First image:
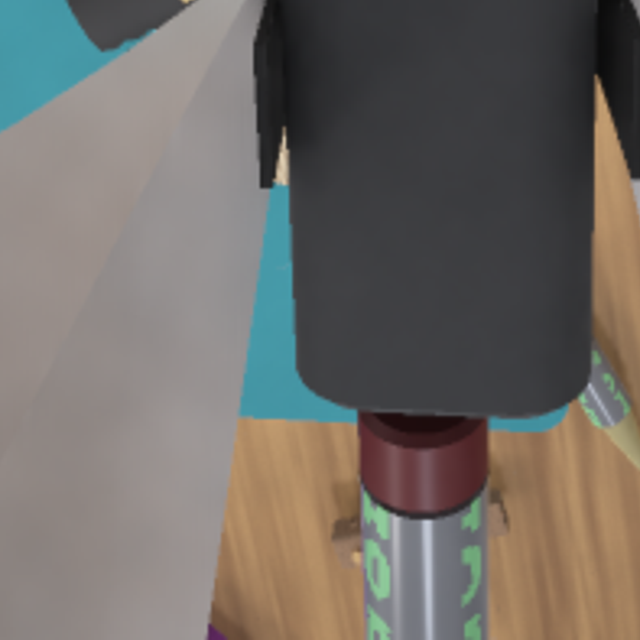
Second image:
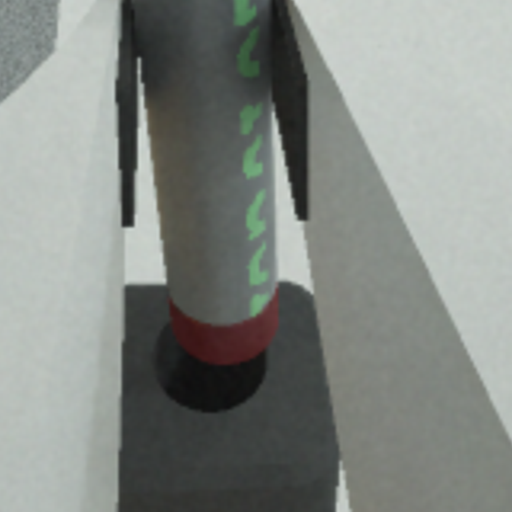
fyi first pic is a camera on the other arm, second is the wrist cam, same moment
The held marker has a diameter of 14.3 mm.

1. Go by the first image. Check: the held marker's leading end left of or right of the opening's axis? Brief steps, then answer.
Leading end at (422, 392), opening at (432, 320)
Gap along the axis ≈ 7.4 mm
Pushed straight in, it lands at (421, 332)
Its miss has a component of 11.7 px left
Scale that way ≈ 9.22 px/mm
Offset = 11.7 / 9.22 = 1.3 mm
=> Left

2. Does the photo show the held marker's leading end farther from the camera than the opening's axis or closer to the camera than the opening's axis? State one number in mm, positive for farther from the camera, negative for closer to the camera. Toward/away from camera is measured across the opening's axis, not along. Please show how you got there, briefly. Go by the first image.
The first image: leading end at (422, 392), opening at (432, 320)
The second image: leading end at (225, 318), opening at (210, 357)
Let g be the gap along the axis, d the offset away from the first image's camera, and s the offset to the right in the first image
s ≈ -1.3 mm
In the first image it looks 7.2 mm out along the axis: 0.82 g - 0.57 d = 7.2
In the second image it looks 2.1 mm across the axis (right is positive): -1.0 d - 0.08 s = 2.1
Solving: g = 7.4 mm, d = -2.0 mm
=> -2.0

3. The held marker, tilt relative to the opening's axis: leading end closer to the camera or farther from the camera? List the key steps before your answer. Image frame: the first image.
Leading end at (422, 392)
30 mm back along its center line: (427, 614)
If it were straight, that would be at (426, 622)
The difference has a component of 7.7 px farther from the camera
At about 7.4 px/mm, that's 7.7 / 7.4 = 1.0 mm
Its rear end leans asin(1.0 / 30) = 2° that way, so its leading end points closer to the camera
=> Closer
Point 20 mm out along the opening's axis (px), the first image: (435, 478)
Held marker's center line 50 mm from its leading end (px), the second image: (204, 53)
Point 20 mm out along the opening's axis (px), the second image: (207, 269)
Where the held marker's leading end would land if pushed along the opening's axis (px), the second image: (225, 349)

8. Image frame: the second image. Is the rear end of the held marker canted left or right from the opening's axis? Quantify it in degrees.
Left, 2°
